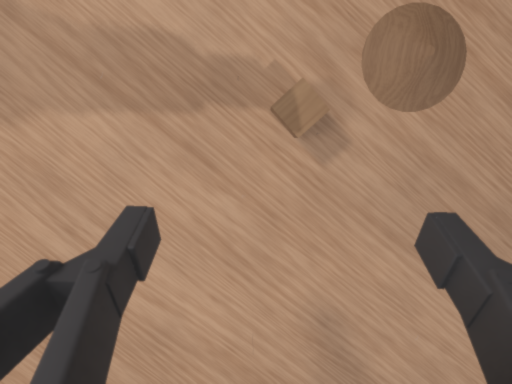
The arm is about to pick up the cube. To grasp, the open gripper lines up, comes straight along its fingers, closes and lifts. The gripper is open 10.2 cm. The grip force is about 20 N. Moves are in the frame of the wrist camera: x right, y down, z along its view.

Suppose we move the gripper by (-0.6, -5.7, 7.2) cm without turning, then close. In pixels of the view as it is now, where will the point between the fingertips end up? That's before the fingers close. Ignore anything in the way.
(267, 122)

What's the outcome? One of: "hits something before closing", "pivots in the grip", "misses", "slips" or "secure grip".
slips

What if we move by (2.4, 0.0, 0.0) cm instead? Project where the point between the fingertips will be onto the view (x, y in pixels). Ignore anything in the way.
(350, 226)

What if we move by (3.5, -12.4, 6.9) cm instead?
(334, 11)
